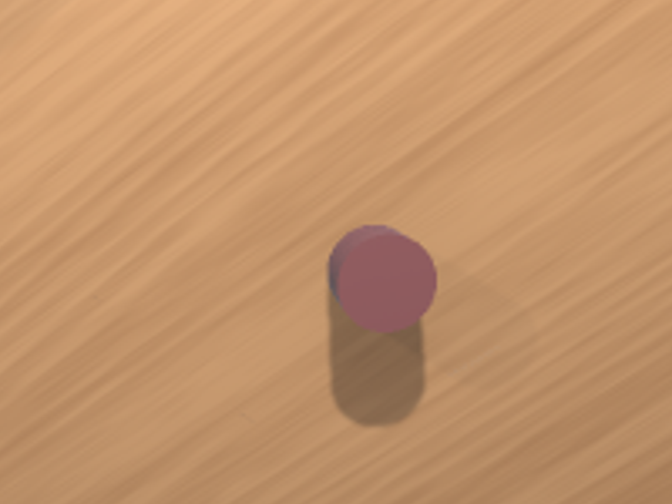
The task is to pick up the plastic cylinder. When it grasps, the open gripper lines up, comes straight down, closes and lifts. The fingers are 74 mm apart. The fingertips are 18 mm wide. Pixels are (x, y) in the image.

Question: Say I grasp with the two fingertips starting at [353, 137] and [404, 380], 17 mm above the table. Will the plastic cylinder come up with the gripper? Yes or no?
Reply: Yes
